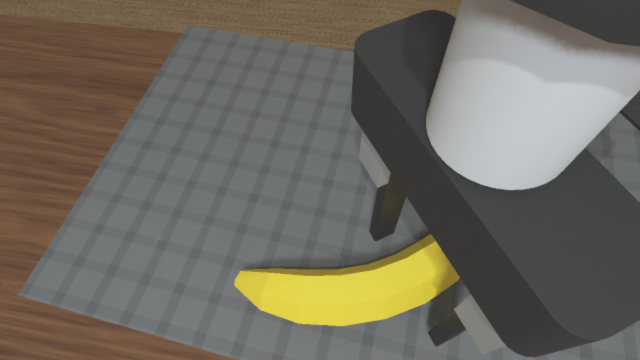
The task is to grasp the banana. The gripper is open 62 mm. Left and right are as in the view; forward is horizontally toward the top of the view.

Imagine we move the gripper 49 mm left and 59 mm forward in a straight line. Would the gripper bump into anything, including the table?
Yes
